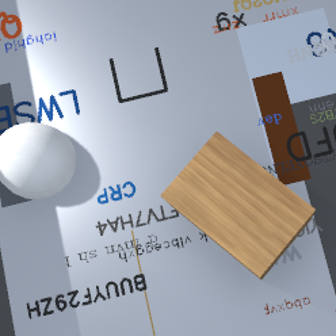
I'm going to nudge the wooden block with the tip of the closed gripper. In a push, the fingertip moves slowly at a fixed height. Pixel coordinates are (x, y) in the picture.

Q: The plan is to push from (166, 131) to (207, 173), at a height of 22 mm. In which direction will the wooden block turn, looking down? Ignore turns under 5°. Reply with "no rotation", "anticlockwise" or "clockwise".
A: no rotation
